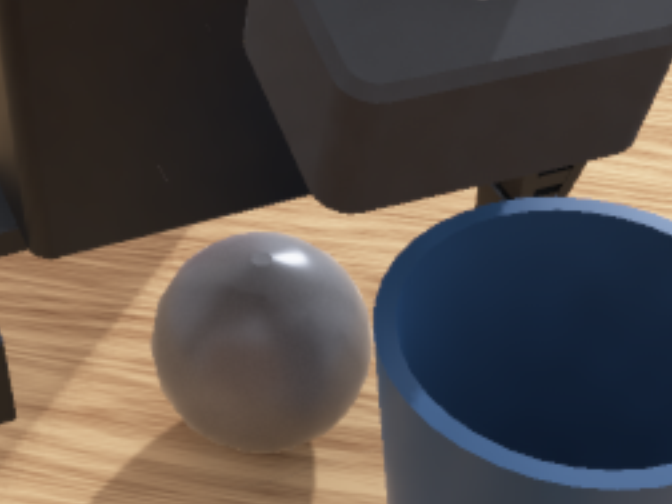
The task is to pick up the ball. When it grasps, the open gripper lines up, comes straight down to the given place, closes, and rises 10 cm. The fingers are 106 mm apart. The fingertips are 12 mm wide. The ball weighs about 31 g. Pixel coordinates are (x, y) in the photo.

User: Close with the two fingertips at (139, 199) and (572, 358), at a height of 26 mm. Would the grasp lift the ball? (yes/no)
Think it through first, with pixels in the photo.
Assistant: Way in: clear.
The fingers overlap it by 10 mm from their tips.
They only catch its edge, so the first finger pushes it aside.
Answer: no
